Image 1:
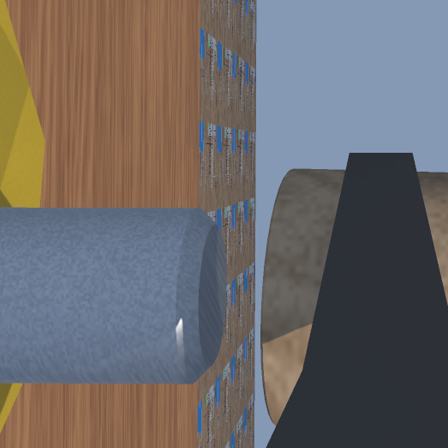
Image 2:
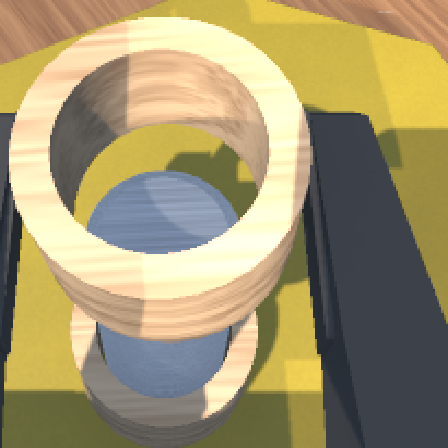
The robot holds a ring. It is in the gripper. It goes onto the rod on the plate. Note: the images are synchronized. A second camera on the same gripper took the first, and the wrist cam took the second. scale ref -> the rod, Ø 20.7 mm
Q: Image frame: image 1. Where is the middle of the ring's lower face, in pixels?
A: (287, 293)
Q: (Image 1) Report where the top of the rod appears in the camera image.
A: (213, 294)
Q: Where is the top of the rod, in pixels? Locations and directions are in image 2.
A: (164, 238)
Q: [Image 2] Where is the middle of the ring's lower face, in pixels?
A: (167, 209)
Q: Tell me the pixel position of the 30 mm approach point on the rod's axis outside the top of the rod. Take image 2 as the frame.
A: (164, 126)
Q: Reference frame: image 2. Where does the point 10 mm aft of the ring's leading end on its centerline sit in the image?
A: (163, 178)
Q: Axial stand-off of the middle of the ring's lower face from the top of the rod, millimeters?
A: 8.9 mm
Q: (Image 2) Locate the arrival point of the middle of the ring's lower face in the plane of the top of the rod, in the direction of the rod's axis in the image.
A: (166, 236)
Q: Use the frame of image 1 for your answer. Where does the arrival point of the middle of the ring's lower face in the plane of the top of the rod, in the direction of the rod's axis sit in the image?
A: (214, 293)
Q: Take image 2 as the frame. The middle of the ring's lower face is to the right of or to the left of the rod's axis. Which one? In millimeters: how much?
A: 0.4 mm right
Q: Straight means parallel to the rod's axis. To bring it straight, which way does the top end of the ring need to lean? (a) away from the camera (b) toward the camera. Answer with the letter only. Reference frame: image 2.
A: a
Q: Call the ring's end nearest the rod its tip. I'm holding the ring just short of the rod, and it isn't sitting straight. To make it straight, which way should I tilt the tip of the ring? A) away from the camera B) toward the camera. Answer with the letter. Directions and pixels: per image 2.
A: B
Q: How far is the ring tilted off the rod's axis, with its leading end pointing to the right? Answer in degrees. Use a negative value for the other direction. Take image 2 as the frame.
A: 3
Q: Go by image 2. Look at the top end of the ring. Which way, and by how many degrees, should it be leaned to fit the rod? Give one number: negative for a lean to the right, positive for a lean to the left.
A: -3°
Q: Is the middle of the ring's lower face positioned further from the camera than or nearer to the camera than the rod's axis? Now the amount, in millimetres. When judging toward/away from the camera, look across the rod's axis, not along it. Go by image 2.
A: 0.2 mm further
